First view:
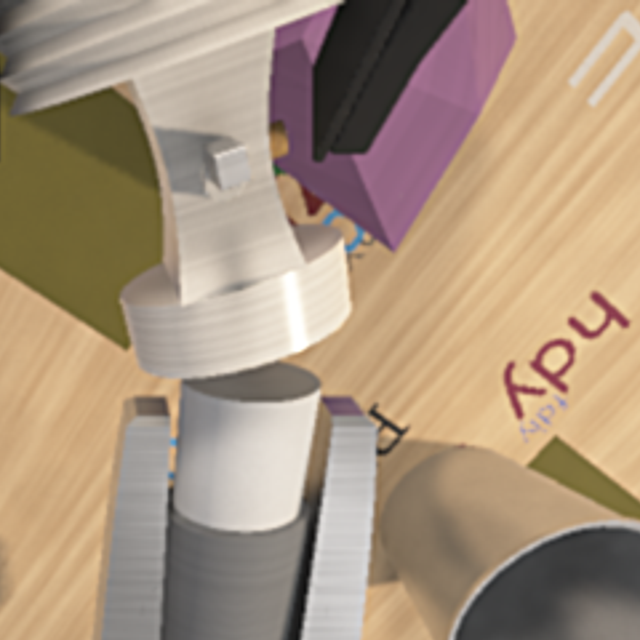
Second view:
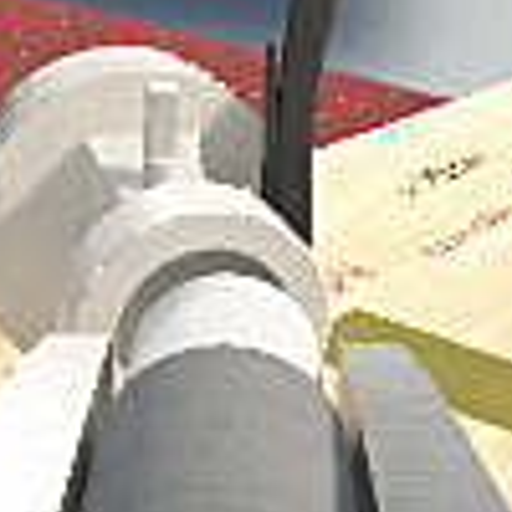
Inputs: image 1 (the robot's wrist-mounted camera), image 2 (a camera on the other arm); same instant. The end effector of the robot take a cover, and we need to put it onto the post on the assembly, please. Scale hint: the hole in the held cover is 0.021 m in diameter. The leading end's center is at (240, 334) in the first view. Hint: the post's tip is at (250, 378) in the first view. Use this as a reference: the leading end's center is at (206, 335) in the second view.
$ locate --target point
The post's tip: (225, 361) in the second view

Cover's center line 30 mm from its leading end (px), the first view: (196, 94)
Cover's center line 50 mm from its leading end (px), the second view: (118, 197)
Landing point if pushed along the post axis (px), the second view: (204, 361)
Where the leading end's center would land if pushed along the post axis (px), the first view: (235, 378)
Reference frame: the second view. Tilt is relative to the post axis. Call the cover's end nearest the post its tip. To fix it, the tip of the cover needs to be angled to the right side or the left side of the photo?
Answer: It needs to be angled to the left side.
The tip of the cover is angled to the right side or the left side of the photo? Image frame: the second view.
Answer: It is angled to the right side.
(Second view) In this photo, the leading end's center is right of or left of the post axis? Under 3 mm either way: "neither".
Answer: neither
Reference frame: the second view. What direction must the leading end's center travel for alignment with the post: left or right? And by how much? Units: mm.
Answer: Right, 2.2 mm
